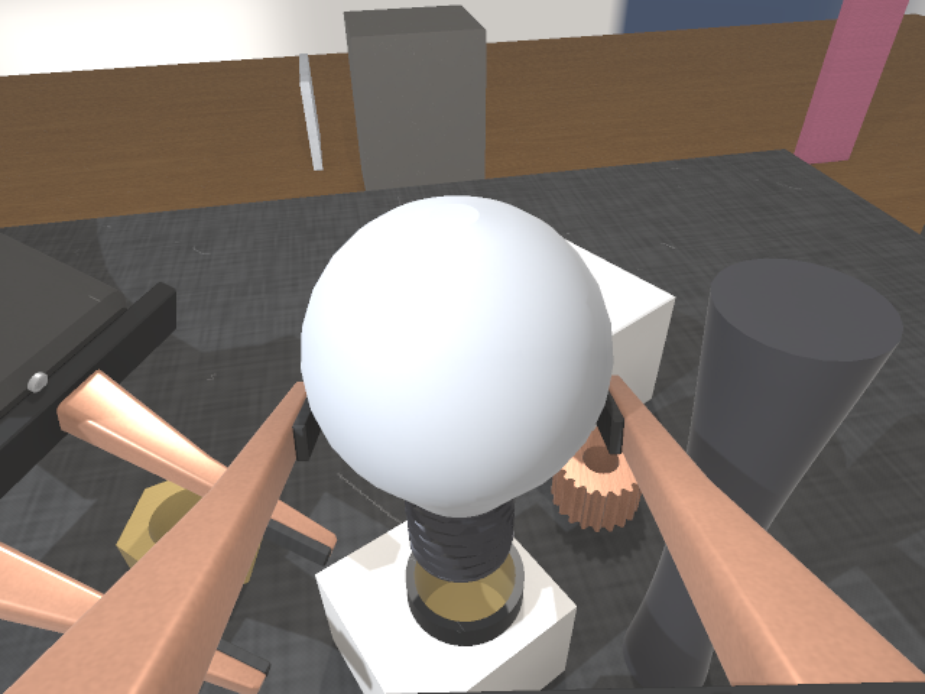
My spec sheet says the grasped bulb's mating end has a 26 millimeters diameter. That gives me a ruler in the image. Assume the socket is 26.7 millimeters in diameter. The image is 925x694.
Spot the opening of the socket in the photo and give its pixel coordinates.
(464, 572)
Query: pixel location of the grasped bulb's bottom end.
(460, 537)
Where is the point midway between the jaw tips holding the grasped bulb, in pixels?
(457, 392)
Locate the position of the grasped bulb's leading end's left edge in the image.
(413, 538)
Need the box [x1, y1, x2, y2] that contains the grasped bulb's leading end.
[413, 498, 508, 581]
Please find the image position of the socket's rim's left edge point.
(414, 573)
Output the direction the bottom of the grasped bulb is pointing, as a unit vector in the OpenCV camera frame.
[0.01, 0.78, 0.62]
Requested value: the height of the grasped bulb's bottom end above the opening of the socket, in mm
17.2
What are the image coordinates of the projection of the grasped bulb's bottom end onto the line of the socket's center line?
(464, 533)
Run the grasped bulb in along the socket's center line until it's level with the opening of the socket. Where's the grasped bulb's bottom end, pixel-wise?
(461, 576)
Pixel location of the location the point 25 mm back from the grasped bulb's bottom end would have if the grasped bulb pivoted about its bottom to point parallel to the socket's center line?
(459, 470)
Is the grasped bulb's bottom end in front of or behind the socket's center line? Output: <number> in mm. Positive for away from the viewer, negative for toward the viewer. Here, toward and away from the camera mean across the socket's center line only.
-1.1
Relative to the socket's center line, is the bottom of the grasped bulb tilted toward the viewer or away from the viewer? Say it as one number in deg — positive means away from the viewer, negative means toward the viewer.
0
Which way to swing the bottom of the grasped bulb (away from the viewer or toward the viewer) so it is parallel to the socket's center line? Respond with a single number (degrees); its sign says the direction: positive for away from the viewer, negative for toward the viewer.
0
